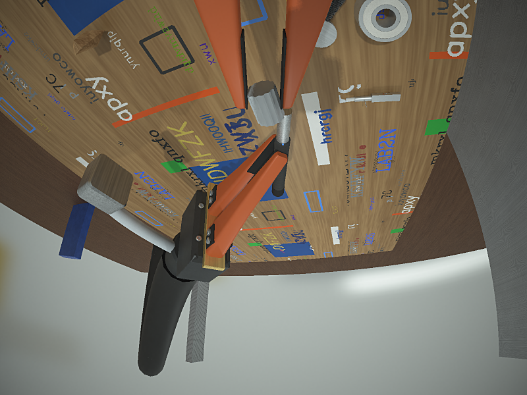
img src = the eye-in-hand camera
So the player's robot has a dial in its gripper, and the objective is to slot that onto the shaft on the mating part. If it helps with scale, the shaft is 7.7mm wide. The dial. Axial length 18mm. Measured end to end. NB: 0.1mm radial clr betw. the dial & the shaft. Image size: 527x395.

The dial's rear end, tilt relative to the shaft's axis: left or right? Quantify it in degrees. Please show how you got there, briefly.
Leading end at [271, 117]
10 mm back along its center line: [265, 101]
If it were straight, that would be at [271, 102]
The difference has a component of 6.5 px left
At about 2.15 px/mm, that's 6.5 / 2.15 = 3.0 mm
Its rear end leans asin(3.0 / 10) = 17° that way, so its leading end points right
Final answer: Left, 17°
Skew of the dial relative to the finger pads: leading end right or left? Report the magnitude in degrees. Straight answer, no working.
Right, 17°
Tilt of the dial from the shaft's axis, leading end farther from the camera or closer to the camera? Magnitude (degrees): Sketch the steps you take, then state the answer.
Leading end at [271, 117]
10 mm back along its center line: [265, 101]
If it were straight, that would be at [271, 102]
The difference has a component of 1.8 px farther from the camera
At about 1.41 px/mm, that's 1.8 / 1.41 = 1.3 mm
Its rear end leans asin(1.3 / 10) = 7° that way, so its leading end points closer to the camera
Final answer: Closer, 7°
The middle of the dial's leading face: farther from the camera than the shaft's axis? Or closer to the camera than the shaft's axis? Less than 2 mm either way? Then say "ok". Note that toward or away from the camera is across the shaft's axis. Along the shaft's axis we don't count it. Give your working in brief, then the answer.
Leading end at [271, 117], shaft at [284, 110]
Gap along the axis ≈ 3.7 mm
Pushed straight on, it lands at [270, 122]
Its miss has a component of 13.0 px closer to the camera
Scale that way ≈ 1.36 px/mm
Offset = 13.0 / 1.36 = 9.6 mm
Final answer: Closer
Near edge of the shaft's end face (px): [284, 115]
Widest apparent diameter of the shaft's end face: 15 px
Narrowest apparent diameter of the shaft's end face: 10 px
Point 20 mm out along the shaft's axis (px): [287, 80]
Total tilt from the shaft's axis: 19°
